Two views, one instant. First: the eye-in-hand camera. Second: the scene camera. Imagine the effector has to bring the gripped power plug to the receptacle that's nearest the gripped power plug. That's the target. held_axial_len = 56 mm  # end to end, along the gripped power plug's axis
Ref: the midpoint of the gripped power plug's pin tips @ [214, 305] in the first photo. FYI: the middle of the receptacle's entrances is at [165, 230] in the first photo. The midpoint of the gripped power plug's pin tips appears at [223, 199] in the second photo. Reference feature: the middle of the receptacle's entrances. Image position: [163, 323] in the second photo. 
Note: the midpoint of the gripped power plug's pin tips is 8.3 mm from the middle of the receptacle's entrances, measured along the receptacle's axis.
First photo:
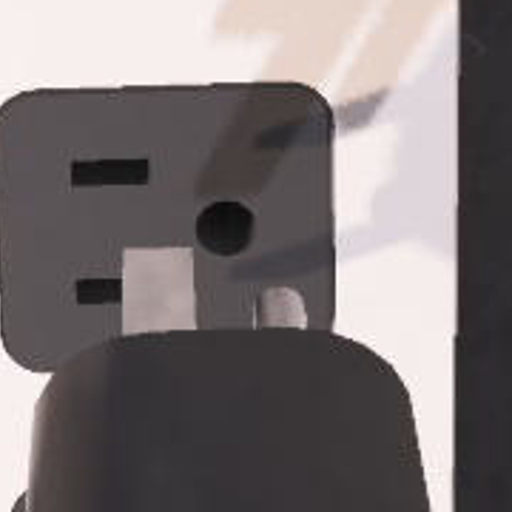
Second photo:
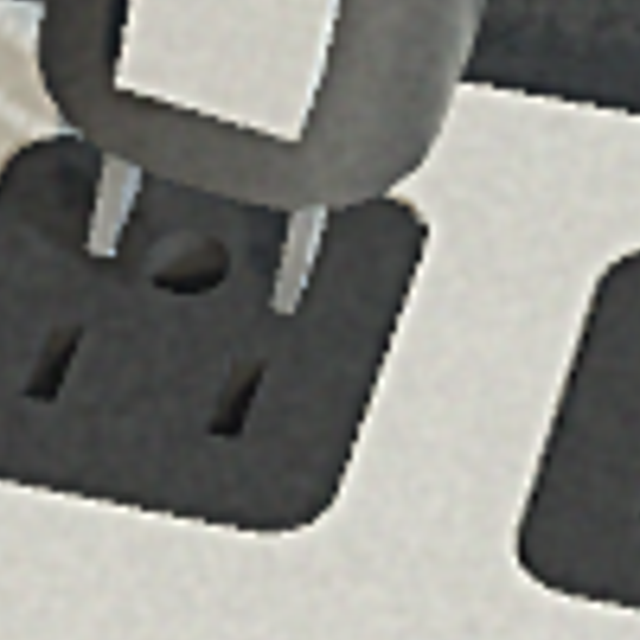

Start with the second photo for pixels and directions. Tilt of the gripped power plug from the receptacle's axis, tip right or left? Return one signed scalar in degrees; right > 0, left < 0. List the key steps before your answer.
Tip at [223, 199]
10 mm back along its center line: [245, 98]
If it were straight, that would be at [222, 92]
The difference has a component of 23.1 px right
At about 15.23 px/mm, that's 23.1 / 15.23 = 1.5 mm
Its back end leans asin(1.5 / 10) = 9° that way, so its tip points left
=> -9

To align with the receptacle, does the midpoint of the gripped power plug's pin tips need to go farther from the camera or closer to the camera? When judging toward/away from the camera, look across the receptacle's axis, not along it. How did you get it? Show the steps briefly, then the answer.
The second photo: tip at [223, 199], receptacle at [163, 323]
The first photo: tip at [214, 305], receptacle at [165, 230]
Let g be the gap along the axis, d the offset away from the second photo's camera, and s the offset to the right in the second photo
s ≈ 4.1 mm
In the second photo it looks 8.1 mm out along the axis: 0.69 g + 0.72 d - 0.01 s = 8.1
In the first photo it looks 4.3 mm across the axis (right is positive): 0.96 d + 0.28 s = 4.3
Solving: g = 8.4 mm, d = 3.3 mm
=> Closer

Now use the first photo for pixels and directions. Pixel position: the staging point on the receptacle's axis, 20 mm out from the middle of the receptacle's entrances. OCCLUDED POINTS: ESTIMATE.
[169, 352]

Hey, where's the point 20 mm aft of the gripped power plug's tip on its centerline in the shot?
[224, 474]

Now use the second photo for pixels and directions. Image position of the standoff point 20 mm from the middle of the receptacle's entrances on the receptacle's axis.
[159, 110]

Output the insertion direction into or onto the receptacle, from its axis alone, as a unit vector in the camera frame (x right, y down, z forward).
[-0.02, 0.75, 0.66]

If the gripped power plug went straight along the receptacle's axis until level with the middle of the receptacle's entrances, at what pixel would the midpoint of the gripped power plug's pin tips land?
[224, 286]

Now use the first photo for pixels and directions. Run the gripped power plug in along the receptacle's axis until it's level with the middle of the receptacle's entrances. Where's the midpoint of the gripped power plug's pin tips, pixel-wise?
[210, 256]

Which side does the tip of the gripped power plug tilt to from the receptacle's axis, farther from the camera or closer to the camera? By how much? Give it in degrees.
Closer, 9 degrees
